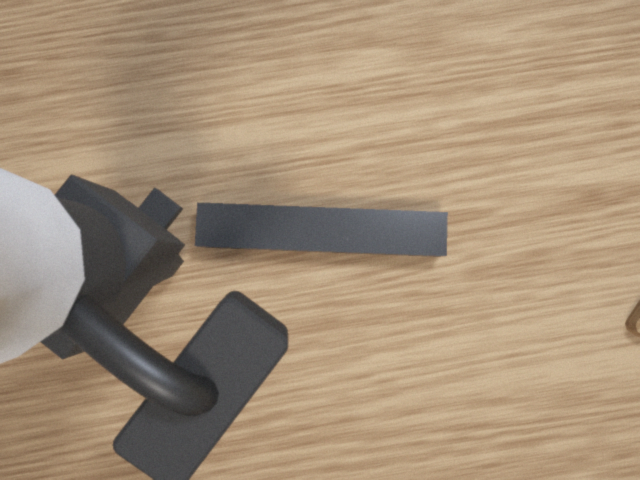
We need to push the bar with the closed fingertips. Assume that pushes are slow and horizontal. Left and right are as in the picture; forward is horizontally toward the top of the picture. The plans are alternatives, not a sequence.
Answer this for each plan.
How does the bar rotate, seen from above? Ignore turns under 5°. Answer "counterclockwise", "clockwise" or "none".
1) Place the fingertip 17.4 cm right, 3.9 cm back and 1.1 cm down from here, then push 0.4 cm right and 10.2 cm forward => counterclockwise
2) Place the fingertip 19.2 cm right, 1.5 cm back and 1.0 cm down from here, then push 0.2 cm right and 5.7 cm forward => counterclockwise
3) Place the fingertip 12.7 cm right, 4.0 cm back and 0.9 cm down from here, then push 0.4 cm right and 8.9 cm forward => counterclockwise
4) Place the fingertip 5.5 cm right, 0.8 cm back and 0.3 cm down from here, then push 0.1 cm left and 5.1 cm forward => clockwise
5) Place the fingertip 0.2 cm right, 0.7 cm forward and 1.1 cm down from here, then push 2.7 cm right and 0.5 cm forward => none
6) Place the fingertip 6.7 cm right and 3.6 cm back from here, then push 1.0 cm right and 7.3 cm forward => clockwise
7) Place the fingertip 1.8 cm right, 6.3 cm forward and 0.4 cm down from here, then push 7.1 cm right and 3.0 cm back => counterclockwise
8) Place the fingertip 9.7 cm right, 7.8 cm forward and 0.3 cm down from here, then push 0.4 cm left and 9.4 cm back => counterclockwise
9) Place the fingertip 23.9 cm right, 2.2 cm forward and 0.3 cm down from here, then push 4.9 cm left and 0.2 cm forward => none
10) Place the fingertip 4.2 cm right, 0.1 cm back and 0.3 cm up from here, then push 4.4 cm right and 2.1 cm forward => clockwise
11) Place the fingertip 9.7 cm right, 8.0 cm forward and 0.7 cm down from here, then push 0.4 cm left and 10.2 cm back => counterclockwise
